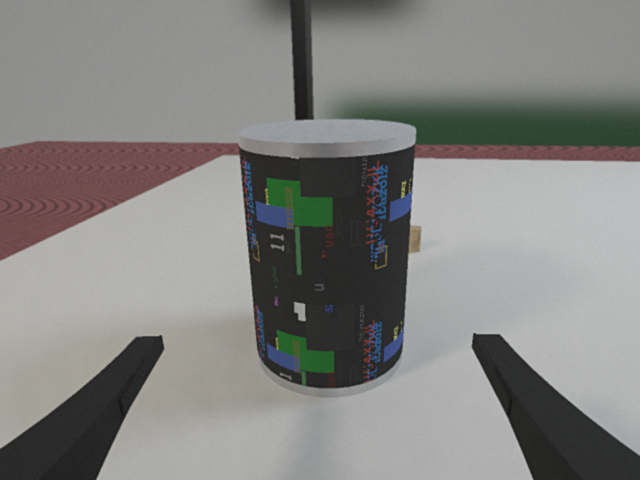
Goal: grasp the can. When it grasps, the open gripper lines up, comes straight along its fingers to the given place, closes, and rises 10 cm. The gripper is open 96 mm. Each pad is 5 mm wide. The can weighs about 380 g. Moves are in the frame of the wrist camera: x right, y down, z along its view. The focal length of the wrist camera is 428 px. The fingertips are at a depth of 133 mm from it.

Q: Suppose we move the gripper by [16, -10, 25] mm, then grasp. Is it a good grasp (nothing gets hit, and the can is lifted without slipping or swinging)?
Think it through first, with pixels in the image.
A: Open fingertips: [231, 299] and [490, 297]
Their height above the table: 54 mm
Way in: clear.
Between the pads: nothing. They close 9 mm short of it.
Answer: No.

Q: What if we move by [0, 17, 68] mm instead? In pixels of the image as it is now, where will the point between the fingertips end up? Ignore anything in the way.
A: [317, 343]

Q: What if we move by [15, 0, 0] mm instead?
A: [365, 340]

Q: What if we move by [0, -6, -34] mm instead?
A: [315, 349]

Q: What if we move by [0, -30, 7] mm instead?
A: [316, 242]
